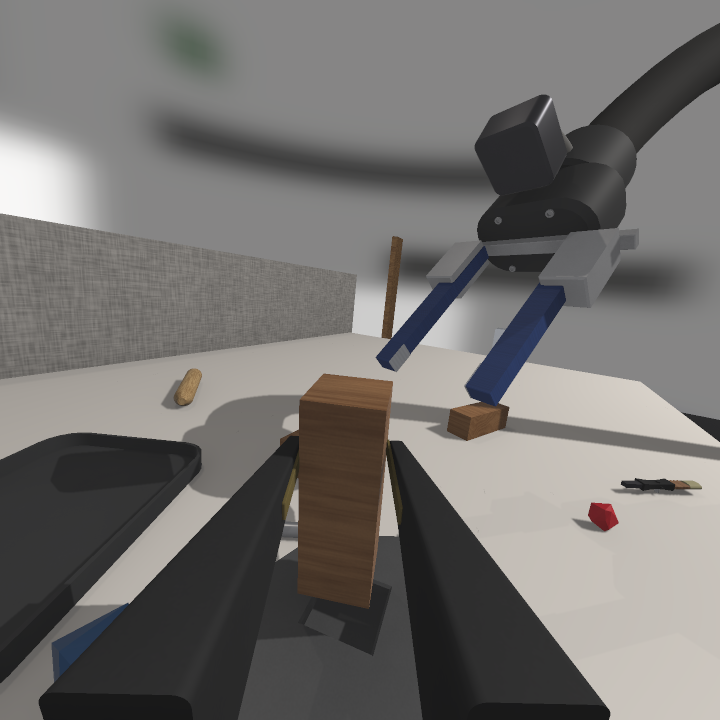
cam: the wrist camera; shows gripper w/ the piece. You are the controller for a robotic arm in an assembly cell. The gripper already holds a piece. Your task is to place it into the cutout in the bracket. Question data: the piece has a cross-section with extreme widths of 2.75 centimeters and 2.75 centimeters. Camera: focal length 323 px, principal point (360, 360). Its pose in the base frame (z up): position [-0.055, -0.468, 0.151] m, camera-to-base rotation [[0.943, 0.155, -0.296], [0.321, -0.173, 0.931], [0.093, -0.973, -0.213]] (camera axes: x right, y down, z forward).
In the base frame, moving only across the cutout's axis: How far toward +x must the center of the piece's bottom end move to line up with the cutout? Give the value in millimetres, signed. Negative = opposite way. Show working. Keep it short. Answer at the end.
Move to the right ≈ 4.5 mm, along [0.96, 0.28, 0.00]
Move away from the viewer ≈ -4.0 mm, along [-0.28, 0.96, 0.00]
x: 4.5 × 0.96 + -4.0 × -0.28 = 5.4 mm
Final answer: 5.4
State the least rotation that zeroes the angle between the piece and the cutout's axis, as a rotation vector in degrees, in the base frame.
[-4, 1, 0]
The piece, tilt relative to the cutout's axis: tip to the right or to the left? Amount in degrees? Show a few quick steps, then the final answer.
Tip at (340, 568)
50 mm back along its center line: (346, 464)
If it were straight, that would be at (351, 459)
The difference has a component of 4.1 px to the left
At about 2.65 px/mm, that's 4.1 / 2.65 = 1.5 mm
Its upper end leans asin(1.5 / 50) = 2° that way, so its tip points to the right
Final answer: right, 2°
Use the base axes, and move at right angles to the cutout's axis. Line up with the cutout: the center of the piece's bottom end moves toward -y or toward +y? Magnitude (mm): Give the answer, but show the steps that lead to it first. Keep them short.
Move to the right ≈ 4.5 mm, along [0.96, 0.28, 0.00]
Move away from the viewer ≈ -4.0 mm, along [-0.28, 0.96, 0.00]
y: 4.5 × 0.28 + -4.0 × 0.96 = -2.6 mm
Final answer: -y, 2.6 mm
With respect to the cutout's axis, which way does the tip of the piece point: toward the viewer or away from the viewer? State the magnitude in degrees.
away, 4°
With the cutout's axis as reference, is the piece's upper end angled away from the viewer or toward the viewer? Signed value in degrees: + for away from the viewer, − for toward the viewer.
-4
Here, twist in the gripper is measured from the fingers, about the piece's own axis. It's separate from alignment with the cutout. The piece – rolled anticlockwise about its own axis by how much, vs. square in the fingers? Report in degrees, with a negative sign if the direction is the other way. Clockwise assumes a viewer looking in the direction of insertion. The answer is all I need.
-11
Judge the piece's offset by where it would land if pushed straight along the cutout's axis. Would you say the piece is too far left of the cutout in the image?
Yes
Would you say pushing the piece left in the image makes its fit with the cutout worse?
Yes
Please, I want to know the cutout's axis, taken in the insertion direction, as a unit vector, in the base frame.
[0.00, 0.00, -1.00]
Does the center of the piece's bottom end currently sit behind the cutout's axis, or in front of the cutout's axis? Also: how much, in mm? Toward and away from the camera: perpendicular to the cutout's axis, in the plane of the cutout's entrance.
behind, 4.0 mm
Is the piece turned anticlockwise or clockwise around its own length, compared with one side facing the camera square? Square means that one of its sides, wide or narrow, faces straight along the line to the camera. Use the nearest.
clockwise
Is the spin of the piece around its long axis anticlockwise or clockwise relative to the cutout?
anticlockwise
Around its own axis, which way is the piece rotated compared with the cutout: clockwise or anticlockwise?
anticlockwise
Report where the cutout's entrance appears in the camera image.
(348, 603)
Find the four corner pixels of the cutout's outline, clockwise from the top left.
(330, 565), (389, 587), (371, 652), (301, 621)
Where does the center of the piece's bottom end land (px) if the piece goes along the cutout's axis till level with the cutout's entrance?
(338, 593)
